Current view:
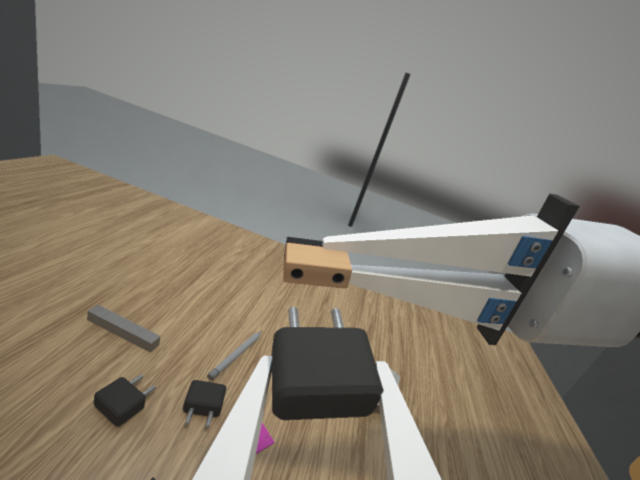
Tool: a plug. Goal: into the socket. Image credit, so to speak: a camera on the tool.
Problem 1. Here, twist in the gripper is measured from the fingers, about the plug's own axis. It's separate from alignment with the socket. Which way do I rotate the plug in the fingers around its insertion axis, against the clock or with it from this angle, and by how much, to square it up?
Against the clock, 9°

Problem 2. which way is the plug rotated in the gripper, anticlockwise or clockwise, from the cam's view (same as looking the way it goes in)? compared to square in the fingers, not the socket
clockwise

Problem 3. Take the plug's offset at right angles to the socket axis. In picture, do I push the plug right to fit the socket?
Yes

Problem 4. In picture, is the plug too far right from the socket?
No

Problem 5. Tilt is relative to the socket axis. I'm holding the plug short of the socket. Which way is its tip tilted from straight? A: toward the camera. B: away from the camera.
A

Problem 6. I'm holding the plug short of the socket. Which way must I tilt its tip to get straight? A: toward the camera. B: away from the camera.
B

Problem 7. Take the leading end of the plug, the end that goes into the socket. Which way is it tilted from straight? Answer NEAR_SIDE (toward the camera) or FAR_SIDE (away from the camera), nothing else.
NEAR_SIDE

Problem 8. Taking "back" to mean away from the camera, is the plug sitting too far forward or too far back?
too far back

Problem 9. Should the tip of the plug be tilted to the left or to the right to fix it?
The tip should be tilted to the right.
